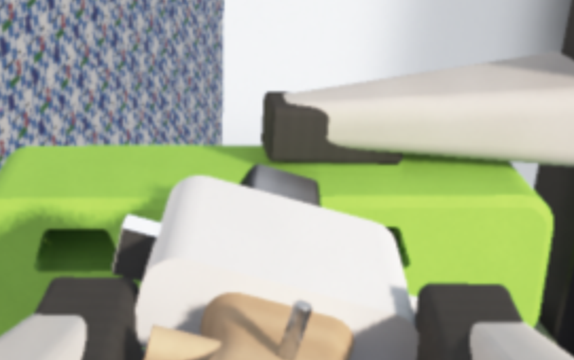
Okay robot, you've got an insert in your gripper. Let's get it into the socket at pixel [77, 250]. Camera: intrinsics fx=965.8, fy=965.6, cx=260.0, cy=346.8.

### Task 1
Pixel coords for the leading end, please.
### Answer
[279, 193]

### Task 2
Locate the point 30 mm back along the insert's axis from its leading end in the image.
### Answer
[277, 311]

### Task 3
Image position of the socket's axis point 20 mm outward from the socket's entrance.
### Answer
[53, 324]

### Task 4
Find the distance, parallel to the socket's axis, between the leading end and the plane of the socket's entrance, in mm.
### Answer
8 mm

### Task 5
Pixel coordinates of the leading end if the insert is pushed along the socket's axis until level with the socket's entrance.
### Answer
[276, 170]

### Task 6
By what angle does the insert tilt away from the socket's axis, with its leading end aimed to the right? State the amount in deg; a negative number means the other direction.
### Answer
4

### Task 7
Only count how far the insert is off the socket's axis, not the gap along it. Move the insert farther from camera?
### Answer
Yes

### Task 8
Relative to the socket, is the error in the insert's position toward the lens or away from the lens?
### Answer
Toward the lens

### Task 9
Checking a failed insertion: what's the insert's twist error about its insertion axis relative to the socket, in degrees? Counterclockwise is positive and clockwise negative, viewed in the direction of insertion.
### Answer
-15°
